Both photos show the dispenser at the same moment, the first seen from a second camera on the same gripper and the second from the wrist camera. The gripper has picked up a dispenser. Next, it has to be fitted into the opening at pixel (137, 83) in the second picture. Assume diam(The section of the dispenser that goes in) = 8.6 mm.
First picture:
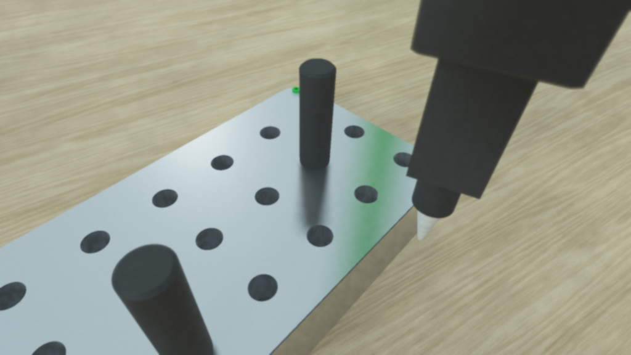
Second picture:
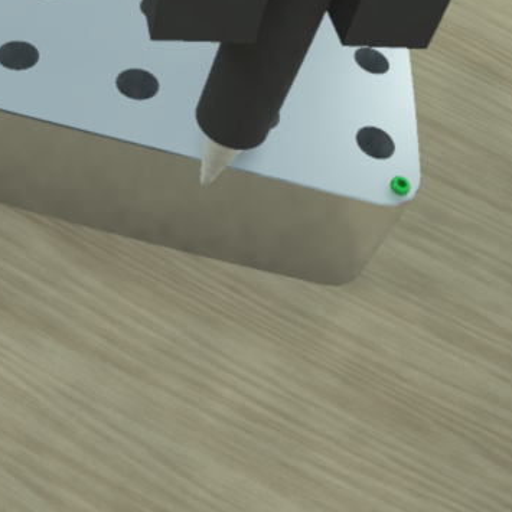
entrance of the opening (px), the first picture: (320, 235)
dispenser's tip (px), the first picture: (420, 238)
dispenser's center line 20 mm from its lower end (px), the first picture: (436, 193)
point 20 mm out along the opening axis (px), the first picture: (322, 197)
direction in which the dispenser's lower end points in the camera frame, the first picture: [-0.05, 0.74, 0.67]
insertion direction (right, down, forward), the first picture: [-0.03, 0.70, 0.72]
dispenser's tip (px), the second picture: (204, 181)
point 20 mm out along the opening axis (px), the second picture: (151, 11)
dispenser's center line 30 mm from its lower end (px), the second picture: (258, 59)
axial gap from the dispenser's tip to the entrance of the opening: 7.6 mm
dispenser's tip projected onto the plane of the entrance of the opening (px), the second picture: (196, 206)
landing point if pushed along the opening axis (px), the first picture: (415, 251)
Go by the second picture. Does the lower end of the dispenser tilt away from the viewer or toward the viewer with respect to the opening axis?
toward
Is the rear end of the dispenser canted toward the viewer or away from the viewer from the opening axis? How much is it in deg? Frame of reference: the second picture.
away, 1.5 deg
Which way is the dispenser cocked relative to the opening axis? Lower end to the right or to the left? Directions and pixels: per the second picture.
left
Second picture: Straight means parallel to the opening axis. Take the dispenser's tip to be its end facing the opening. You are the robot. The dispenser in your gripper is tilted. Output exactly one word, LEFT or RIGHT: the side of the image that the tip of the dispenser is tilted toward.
LEFT
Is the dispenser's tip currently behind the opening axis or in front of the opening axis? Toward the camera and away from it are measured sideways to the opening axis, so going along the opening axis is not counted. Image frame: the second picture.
in front
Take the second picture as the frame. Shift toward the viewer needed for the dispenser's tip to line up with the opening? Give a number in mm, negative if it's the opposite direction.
-27.5
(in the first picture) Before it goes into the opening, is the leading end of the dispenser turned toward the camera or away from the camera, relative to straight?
toward
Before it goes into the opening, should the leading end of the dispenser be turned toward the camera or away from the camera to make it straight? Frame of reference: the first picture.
away
